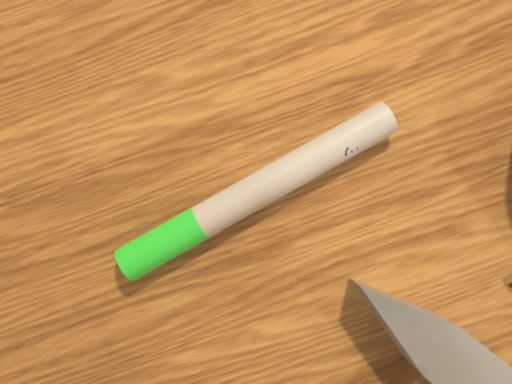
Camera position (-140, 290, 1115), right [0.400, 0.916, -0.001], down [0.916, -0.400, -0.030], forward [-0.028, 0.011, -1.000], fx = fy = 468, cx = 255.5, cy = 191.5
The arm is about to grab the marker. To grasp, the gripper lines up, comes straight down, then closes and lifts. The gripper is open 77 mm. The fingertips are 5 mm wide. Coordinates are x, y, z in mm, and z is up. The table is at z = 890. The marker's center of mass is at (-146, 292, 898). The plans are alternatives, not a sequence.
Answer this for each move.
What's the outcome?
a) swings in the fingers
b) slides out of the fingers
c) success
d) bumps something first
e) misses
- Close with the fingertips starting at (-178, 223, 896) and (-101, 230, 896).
c
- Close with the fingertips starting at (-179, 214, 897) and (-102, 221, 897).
e
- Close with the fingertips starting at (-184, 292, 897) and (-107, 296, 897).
c
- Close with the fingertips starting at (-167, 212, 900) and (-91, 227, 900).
e
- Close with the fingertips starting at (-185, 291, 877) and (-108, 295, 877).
d
